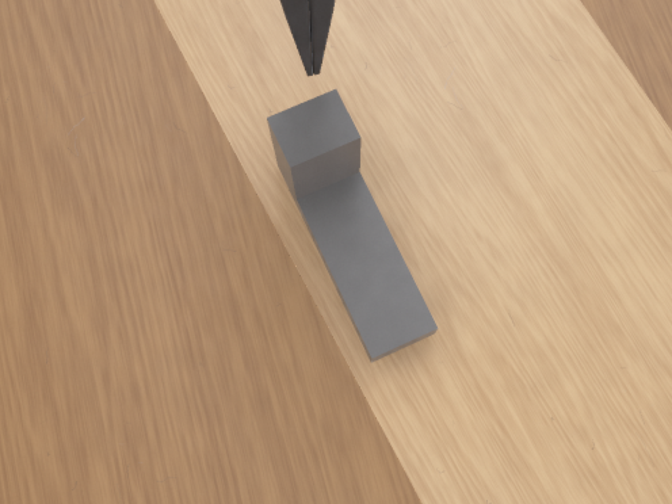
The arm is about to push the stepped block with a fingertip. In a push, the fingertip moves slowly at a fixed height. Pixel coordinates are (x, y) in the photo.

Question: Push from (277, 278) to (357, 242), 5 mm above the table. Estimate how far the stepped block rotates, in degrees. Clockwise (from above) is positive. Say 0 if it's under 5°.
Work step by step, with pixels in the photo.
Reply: In the photo, it goes mostly right.
The center of mass is at (339, 206). Projected to the push's height, it's at (339, 215).
The push's line passes below the center of mass.
Pushing right, below the center of mass, turns it counterclockwise.
Answer: -26
